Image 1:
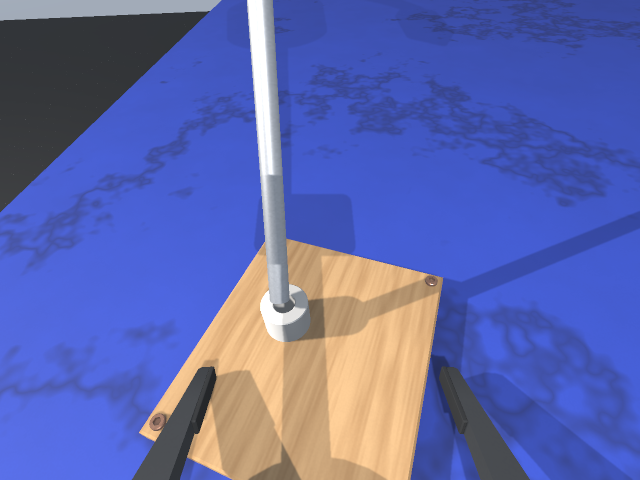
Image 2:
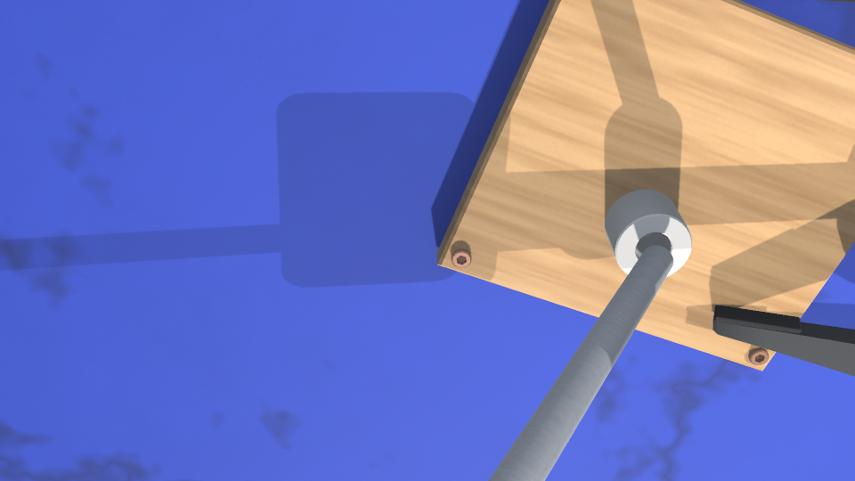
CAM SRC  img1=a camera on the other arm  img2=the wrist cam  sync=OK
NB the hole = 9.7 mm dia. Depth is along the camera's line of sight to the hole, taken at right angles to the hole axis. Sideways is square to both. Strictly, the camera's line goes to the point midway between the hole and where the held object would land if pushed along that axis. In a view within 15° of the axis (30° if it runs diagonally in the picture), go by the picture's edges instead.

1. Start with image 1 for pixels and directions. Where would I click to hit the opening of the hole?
[284, 303]
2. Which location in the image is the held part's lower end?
[279, 299]
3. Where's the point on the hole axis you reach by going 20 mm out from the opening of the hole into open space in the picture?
[277, 274]
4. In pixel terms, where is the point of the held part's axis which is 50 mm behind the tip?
[271, 182]
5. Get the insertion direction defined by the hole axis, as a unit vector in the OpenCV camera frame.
[0.05, 0.69, 0.72]
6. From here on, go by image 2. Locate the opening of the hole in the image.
[653, 248]
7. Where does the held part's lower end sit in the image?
[657, 259]
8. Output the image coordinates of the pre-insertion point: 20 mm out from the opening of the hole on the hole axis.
[672, 287]
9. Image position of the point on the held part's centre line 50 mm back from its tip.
[597, 354]
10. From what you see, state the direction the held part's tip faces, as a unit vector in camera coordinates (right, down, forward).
[0.48, -0.41, 0.77]
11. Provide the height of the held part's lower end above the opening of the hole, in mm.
4 mm
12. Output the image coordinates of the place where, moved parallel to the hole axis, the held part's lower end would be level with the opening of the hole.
[654, 253]
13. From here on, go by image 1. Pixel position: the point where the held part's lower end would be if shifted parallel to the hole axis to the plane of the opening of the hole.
[280, 303]
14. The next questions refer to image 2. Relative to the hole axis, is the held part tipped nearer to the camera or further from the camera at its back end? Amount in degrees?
nearer, 15.8°
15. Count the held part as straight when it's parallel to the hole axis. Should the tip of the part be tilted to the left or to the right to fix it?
The tip should be tilted to the left.
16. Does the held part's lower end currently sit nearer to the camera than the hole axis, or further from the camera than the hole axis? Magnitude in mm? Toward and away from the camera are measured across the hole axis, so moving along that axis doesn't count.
further, 1 mm
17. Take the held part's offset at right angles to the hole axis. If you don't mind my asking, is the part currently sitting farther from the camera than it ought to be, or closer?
farther
